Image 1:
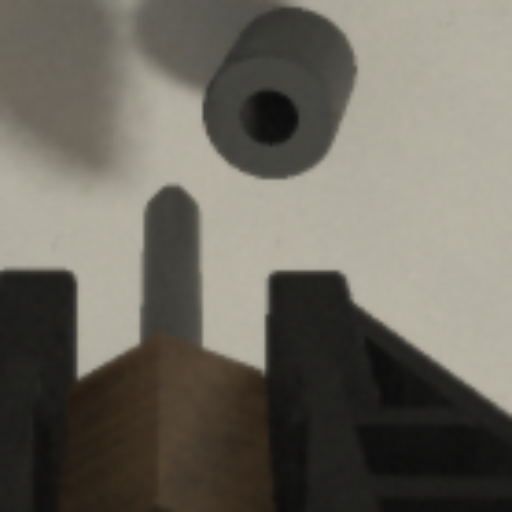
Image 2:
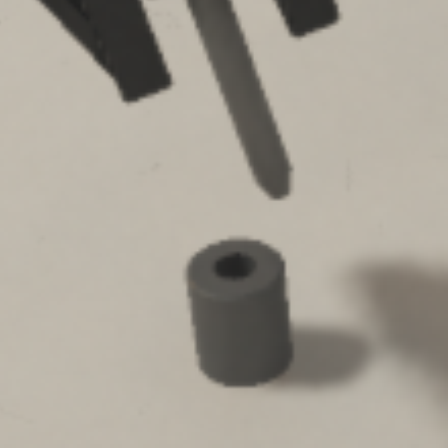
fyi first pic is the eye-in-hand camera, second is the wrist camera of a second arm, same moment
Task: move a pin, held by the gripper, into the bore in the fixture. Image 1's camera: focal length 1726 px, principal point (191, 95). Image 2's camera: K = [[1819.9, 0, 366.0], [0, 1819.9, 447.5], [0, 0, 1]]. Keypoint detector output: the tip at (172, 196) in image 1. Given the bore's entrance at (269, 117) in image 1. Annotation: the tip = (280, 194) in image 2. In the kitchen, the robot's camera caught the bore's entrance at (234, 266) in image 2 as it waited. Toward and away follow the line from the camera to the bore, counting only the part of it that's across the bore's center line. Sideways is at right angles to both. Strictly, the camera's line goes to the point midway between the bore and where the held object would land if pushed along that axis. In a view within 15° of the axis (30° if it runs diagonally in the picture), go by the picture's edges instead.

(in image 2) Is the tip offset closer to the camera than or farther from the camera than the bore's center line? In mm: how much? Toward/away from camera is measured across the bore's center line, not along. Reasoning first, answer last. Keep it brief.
Image 2: tip at (280, 194), bore at (234, 266)
Image 1: tip at (172, 196), bore at (269, 117)
Let g be the gap along the axis, d the offset away from image 2's camera, and s the offset to the right in image 2
s ≈ 6.3 mm
In image 2 it looks 7.9 mm out along the axis: 0.8 g + 0.6 d - 0.01 s = 7.9
In image 1 it looks 9.7 mm out along the axis: 0.37 g + 0.9 d + 0.21 s = 9.7
Solving: g = 4.3 mm, d = 7.5 mm
Answer: farther, 7.5 mm
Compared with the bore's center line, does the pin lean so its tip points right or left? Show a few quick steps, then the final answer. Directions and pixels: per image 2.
Tip at (280, 194)
20 mm back along its center line: (225, 45)
If it were straight, that would be at (267, 46)
The difference has a component of 41.4 px left
At about 8.93 px/mm, that's 41.4 / 8.93 = 4.6 mm
Its tail end leans asin(4.6 / 20) = 13° that way, so its tip points right
Answer: right
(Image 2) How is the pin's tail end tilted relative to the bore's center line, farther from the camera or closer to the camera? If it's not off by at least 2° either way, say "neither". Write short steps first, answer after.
If it were straight, the pin would be seen about 55° from end-on
It's seen about 62° from end-on
Its tail end leans 62 - 55 = 7° farther from the camera, so its tip points closer to the camera
Answer: farther
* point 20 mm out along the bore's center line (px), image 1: (225, 206)
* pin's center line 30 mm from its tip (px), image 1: (170, 418)
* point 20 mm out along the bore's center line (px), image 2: (218, 122)
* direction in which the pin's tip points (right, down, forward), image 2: [0.28, 0.75, 0.60]
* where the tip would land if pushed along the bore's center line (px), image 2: (283, 224)
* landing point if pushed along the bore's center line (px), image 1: (183, 177)
